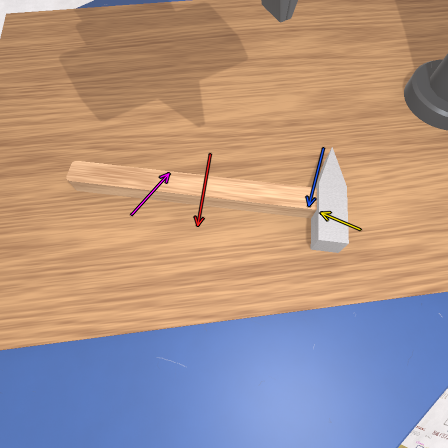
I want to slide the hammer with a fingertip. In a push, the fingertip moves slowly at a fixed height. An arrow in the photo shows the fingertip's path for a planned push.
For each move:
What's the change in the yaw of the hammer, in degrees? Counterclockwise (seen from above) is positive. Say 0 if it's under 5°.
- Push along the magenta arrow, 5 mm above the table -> -14
